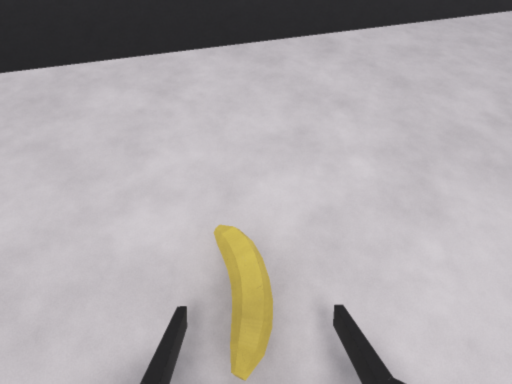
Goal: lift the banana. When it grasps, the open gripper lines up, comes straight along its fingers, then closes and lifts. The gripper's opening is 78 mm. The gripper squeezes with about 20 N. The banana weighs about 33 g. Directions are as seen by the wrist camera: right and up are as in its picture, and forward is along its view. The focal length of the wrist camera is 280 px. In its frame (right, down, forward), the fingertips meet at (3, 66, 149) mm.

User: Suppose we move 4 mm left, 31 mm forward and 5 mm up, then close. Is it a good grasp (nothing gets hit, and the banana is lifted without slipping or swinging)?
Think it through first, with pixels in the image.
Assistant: Open fingertips: (191, 288) and (313, 287)
Their height above the table: 15 mm
Way in: clear.
The fingers overlap it by 18 mm from their tips.
Width at the pads: 25 mm
Once gripped, the pads press on it about 10° from head-on.
Weight: about 33 g
Center of mass: (245, 283)
The pads can hold that.
Answer: Yes
